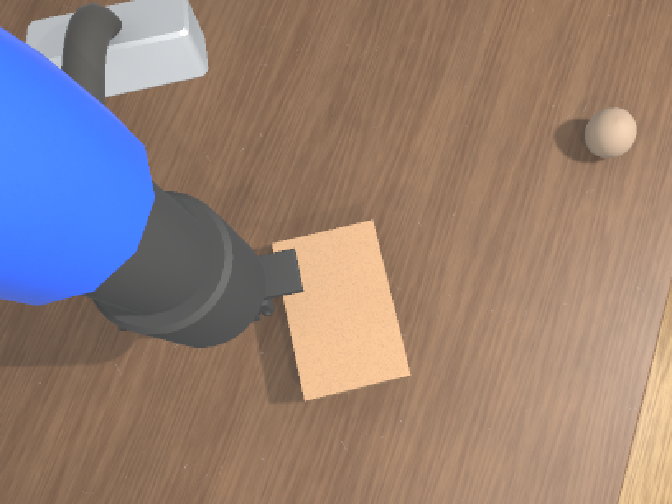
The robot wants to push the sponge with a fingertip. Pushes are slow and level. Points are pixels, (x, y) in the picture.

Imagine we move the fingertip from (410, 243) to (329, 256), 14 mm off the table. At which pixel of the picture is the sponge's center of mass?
(342, 311)

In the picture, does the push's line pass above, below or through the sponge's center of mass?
Above it

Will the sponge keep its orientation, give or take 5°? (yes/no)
no
